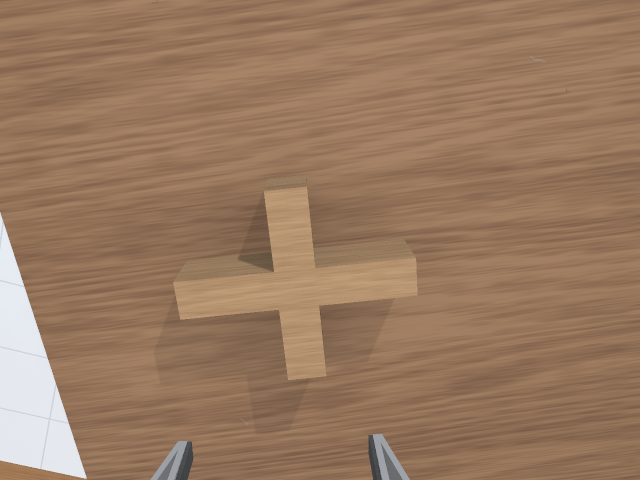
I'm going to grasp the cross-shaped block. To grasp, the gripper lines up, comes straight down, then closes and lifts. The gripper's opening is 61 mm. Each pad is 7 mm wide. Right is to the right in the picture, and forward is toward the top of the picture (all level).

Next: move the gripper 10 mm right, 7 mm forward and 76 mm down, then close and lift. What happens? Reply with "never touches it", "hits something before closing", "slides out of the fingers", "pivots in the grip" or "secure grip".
secure grip

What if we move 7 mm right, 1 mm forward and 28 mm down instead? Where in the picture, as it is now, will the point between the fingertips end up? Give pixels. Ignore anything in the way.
[301, 395]

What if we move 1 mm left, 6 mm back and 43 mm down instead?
[281, 390]

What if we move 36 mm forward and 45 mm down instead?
[283, 299]

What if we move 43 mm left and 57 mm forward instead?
[137, 298]

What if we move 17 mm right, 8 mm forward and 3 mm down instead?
[330, 422]

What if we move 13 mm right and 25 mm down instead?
[316, 403]
